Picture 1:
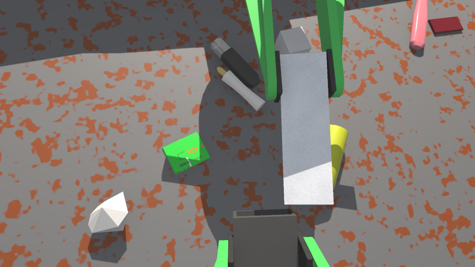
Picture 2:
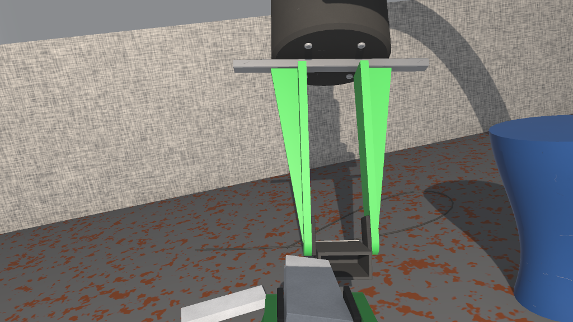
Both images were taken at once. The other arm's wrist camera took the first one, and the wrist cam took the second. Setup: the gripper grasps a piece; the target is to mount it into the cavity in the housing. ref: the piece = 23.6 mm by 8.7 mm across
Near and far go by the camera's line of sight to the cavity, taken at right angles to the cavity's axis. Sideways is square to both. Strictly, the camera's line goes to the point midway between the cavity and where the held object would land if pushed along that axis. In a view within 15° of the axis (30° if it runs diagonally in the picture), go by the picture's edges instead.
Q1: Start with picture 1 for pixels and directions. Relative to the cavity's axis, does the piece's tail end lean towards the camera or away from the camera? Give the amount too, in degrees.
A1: 3 degrees away
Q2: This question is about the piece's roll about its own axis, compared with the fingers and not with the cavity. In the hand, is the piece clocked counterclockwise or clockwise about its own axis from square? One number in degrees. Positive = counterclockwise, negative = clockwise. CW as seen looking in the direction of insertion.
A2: -8
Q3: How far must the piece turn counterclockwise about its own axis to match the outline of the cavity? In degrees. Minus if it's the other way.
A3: 8
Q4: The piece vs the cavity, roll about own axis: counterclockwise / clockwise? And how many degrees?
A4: 8 degrees clockwise
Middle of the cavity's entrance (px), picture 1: x=263, y=212
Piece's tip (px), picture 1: x=308, y=203
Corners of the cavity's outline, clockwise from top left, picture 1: x=236, y=211, x=287, y=209, x=292, y=214, x=236, y=216
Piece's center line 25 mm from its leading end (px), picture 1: x=305, y=153
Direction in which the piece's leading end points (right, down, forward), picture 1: [0.02, 1.00, -0.10]
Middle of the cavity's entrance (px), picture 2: x=345, y=266
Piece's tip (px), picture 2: x=306, y=265
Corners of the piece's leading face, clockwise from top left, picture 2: x=285, y=254, x=328, y=259, x=326, y=275, x=283, y=270
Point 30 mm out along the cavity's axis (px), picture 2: x=356, y=281
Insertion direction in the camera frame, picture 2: [-0.02, 0.03, 1.00]
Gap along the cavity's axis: 4.0 mm
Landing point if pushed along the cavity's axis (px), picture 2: x=305, y=263
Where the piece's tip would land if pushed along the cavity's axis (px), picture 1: x=308, y=211
